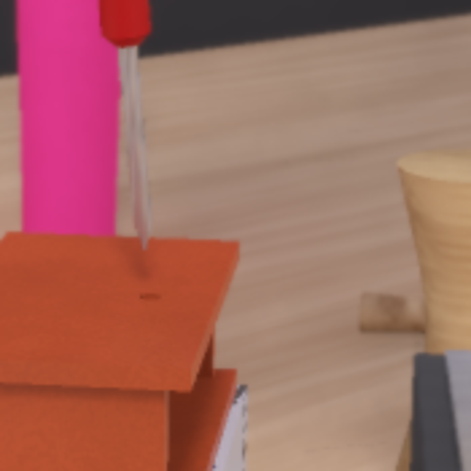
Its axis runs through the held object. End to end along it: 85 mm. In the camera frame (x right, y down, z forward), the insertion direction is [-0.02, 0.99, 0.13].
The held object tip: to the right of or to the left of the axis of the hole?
Left
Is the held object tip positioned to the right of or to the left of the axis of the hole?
Left
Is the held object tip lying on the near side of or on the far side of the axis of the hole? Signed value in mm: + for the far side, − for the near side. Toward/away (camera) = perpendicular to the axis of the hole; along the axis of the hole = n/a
1.2
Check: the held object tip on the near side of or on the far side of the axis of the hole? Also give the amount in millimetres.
1.2 mm to the far side
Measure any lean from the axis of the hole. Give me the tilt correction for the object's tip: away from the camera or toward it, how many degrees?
Toward the camera, 4°
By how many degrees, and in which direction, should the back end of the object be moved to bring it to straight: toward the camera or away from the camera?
4°, away from the camera
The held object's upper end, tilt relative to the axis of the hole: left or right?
Left
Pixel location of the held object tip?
(145, 249)
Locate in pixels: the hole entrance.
(150, 296)
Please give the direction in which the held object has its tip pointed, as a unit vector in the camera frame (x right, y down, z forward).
[0.07, 0.98, 0.21]
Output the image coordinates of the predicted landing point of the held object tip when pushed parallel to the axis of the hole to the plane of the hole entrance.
(144, 294)
